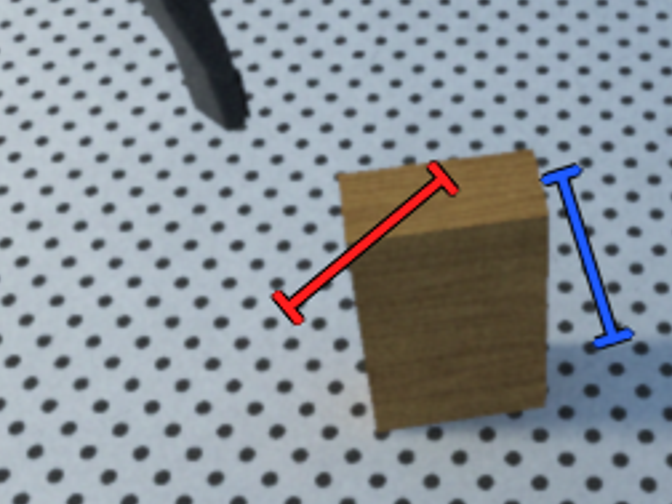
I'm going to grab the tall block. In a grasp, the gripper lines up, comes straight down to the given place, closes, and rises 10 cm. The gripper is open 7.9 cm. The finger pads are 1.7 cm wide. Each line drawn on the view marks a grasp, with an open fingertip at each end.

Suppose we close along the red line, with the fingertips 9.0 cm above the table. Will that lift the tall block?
No.
